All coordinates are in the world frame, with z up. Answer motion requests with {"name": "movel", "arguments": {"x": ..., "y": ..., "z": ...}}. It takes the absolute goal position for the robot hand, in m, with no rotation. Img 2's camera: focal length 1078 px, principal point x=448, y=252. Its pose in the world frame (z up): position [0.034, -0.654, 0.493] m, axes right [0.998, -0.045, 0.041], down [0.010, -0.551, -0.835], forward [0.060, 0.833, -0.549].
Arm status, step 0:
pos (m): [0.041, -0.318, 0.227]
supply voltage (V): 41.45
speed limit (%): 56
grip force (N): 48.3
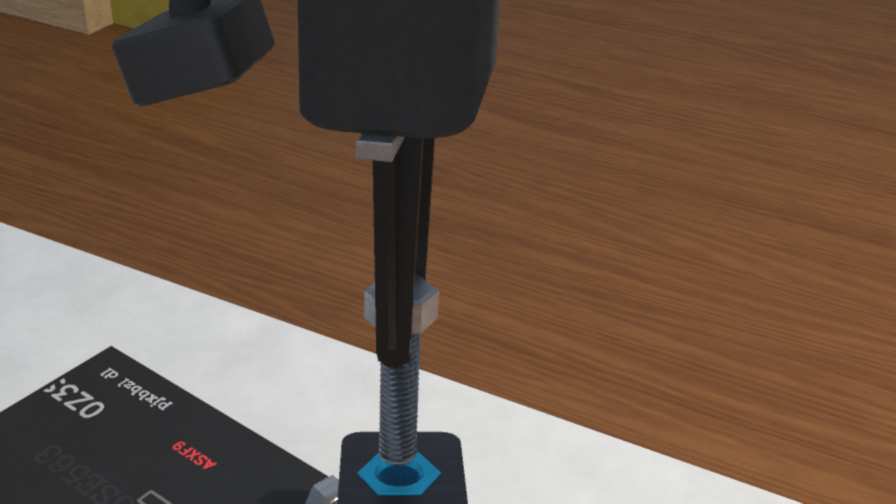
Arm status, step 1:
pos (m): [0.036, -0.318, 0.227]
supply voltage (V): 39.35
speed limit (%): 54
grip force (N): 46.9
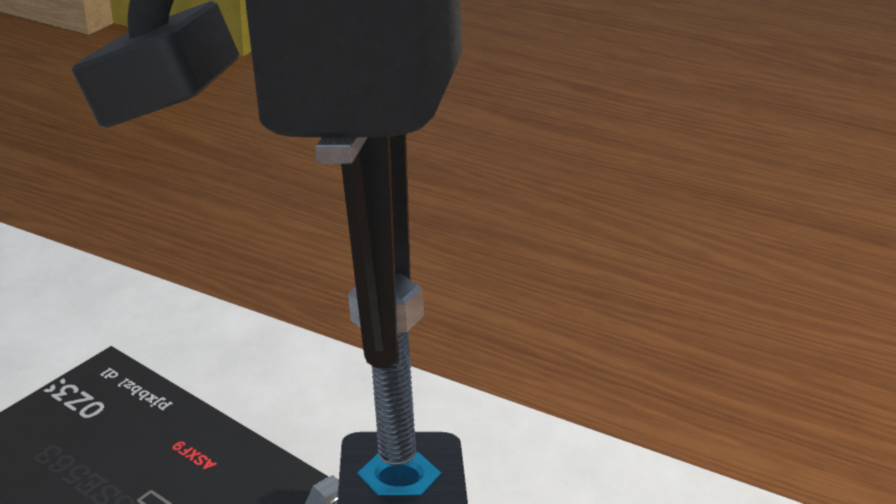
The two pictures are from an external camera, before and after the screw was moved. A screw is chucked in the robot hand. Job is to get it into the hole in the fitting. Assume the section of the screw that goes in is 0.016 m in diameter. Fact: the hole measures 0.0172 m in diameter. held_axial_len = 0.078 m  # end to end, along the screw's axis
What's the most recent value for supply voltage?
39.35 V
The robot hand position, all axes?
[0.036, -0.318, 0.227]
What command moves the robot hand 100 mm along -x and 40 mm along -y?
{"name": "movel", "arguments": {"x": -0.064, "y": -0.358, "z": 0.227}}
